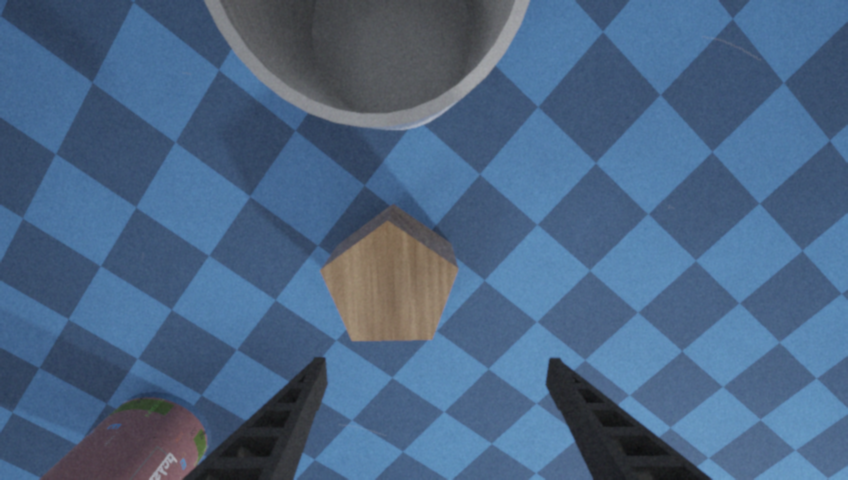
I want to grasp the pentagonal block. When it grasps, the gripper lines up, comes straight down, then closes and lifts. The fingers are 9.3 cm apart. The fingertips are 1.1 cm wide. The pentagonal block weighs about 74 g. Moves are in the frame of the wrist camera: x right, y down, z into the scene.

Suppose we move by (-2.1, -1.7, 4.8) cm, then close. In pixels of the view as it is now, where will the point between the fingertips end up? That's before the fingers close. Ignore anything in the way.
(396, 308)

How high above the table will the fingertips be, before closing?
2.4 cm

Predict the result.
It's held firmly, and lifts cleanly.

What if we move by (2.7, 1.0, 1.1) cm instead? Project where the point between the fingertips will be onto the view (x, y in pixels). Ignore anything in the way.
(495, 383)

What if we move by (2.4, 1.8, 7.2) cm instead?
(470, 355)
